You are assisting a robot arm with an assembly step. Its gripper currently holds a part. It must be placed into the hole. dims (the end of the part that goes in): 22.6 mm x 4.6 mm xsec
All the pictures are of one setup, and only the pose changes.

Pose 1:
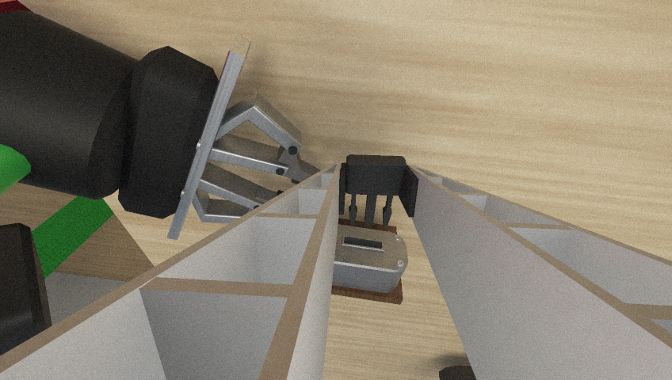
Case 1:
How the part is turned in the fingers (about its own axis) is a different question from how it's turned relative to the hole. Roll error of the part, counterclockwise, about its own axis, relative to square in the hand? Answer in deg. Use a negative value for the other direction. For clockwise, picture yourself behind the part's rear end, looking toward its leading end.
0
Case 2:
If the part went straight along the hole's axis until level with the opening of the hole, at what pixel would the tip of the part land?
(363, 242)
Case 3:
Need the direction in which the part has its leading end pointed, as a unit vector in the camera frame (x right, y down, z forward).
[0.00, 0.76, 0.65]
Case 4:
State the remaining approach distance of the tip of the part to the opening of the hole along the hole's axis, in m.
0.0181 m

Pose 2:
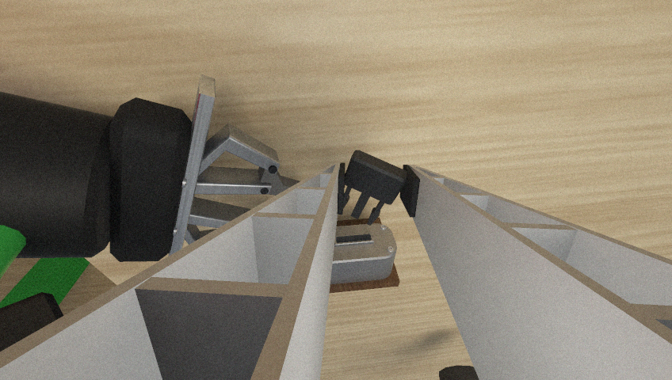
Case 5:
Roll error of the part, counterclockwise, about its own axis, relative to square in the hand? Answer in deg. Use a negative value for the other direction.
-19
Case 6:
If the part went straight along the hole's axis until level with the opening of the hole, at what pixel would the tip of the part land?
(353, 244)
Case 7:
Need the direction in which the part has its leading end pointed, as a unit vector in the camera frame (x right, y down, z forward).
[-0.21, 0.60, 0.77]
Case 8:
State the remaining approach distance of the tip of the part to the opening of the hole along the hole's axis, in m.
0.0269 m

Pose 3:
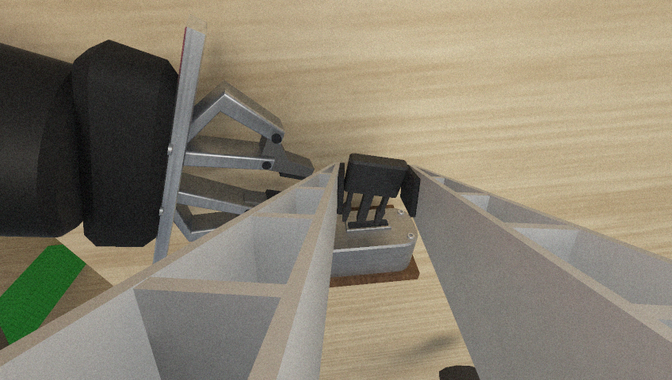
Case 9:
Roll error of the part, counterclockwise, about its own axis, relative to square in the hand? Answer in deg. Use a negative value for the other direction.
1
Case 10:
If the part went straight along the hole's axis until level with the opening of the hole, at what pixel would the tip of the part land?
(359, 225)
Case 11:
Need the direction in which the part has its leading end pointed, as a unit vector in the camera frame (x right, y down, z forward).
[-0.13, 0.72, 0.68]
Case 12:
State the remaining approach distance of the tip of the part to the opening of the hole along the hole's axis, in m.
0.0038 m

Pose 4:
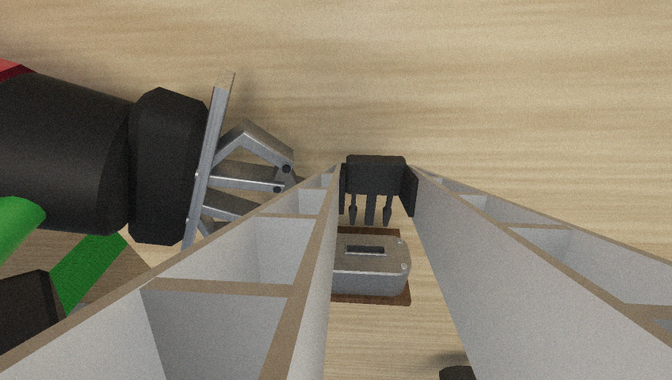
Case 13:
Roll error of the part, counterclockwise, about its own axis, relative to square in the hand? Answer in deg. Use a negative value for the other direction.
0
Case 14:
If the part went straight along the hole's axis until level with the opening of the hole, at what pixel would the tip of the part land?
(365, 249)
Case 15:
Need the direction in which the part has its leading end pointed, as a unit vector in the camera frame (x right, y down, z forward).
[0.00, 0.76, 0.65]
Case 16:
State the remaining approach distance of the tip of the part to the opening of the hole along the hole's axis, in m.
0.0236 m

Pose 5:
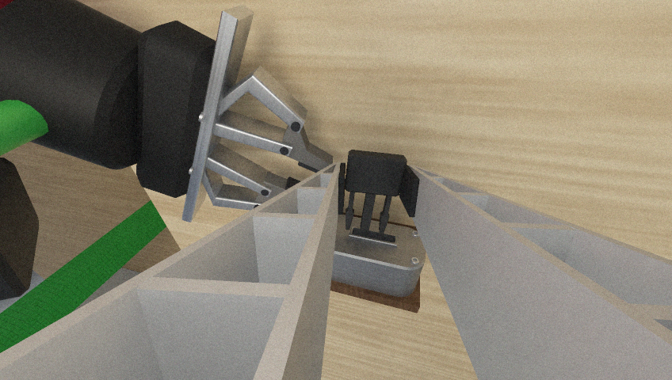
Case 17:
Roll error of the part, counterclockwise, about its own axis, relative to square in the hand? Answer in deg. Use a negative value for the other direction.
0
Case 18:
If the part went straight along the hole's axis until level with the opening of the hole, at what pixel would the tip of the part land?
(363, 233)
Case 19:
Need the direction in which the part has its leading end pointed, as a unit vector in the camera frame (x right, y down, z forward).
[-0.09, 0.87, 0.48]
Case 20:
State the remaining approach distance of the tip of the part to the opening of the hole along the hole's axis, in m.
0.0030 m

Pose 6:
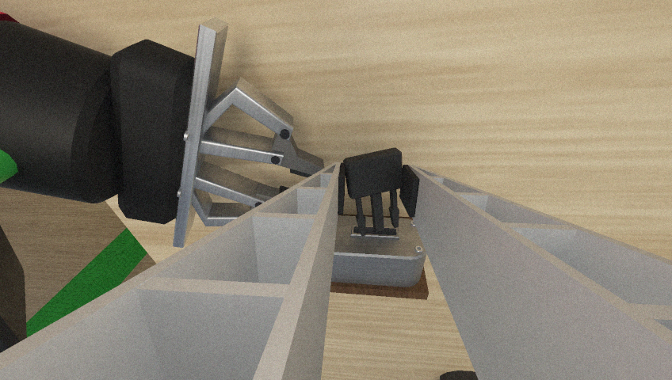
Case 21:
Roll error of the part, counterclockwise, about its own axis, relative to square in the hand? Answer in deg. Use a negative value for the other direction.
15
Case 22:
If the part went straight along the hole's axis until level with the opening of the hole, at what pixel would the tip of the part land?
(378, 233)
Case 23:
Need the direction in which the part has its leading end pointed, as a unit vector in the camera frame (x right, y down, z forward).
[0.15, 0.87, 0.46]
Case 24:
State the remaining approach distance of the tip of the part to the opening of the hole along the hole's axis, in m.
0.0029 m

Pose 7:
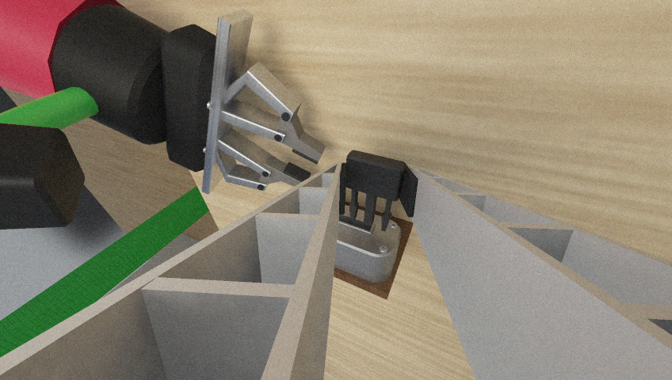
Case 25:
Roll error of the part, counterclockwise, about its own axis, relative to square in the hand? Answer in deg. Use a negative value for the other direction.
-21
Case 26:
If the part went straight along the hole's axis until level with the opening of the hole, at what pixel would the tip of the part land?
(368, 227)
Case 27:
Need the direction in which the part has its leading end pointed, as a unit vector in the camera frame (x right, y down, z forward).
[0.00, 0.76, 0.65]
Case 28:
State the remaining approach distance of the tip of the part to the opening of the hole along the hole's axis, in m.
0.0036 m

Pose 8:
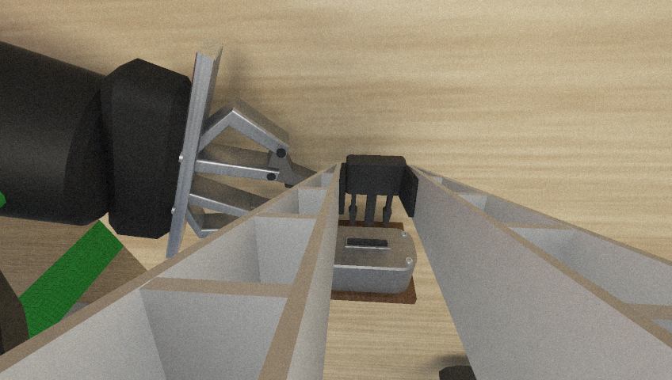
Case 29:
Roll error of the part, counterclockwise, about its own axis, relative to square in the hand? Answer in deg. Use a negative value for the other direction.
0
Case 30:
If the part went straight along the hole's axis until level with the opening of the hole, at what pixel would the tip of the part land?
(367, 236)
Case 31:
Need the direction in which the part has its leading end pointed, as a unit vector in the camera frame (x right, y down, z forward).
[0.00, 0.76, 0.65]
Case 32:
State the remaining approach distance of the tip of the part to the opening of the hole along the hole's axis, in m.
0.0113 m
